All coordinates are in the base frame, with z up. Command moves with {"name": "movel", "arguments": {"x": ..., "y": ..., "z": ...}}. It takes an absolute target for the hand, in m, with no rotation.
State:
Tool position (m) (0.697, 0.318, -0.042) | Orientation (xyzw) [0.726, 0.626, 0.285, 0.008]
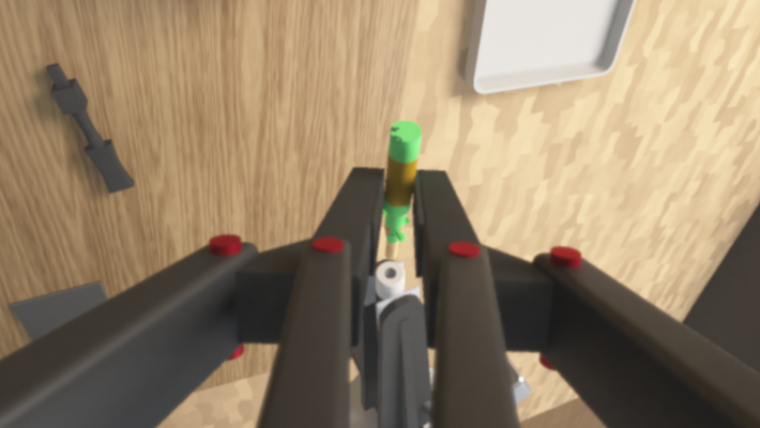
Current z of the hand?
-0.042 m
